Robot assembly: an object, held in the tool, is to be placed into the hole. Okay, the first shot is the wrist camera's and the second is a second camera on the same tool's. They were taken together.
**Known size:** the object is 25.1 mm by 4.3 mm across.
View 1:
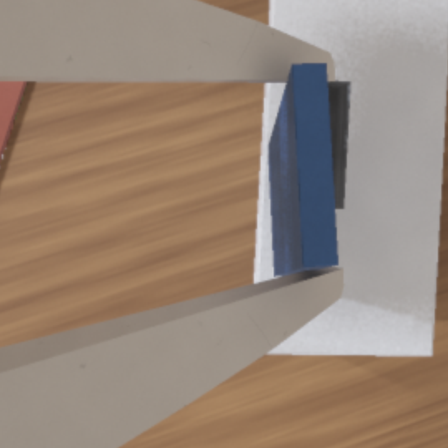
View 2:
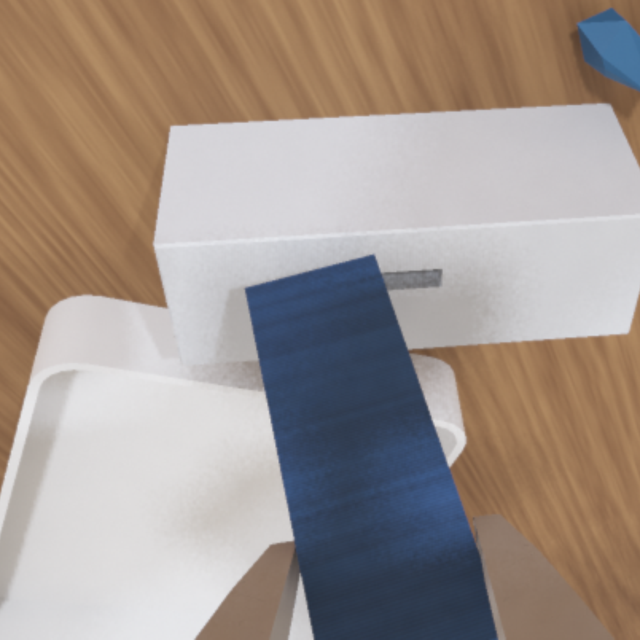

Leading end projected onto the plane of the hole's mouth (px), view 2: (310, 251)
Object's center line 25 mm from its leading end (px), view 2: (340, 384)
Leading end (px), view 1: (281, 210)
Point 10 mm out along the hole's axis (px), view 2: (382, 320)
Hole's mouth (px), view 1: (334, 144)
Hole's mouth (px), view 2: (378, 282)
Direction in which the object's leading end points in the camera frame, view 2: [-0.26, -0.63, 0.73]
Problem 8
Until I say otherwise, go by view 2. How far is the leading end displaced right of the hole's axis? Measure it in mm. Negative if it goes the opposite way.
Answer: -13.0
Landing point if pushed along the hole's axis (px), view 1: (280, 207)
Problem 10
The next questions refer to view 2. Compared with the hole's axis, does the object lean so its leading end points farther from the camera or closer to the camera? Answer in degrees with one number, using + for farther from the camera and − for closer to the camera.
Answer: -1.1
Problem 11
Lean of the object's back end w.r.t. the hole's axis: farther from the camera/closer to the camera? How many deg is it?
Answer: 1.1° farther
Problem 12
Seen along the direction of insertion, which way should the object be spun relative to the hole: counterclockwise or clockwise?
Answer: It should be spun clockwise.
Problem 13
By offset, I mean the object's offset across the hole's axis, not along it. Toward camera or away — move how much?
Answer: 10.4 mm away from the camera.
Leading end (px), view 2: (311, 277)
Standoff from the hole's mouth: 6.9 mm
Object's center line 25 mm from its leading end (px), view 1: (290, 198)
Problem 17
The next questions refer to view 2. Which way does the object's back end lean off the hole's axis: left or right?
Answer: Right
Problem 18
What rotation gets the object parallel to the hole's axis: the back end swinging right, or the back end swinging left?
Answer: Left
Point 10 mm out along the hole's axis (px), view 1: (338, 145)
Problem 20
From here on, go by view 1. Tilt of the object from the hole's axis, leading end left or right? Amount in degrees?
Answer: 1.3° left
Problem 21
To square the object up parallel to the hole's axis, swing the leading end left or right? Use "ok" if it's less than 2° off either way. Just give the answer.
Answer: ok
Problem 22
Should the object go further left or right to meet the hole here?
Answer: right
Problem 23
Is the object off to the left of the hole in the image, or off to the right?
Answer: It's off to the left.
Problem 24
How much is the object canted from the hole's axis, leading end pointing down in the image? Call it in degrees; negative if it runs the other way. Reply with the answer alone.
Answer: 9.7
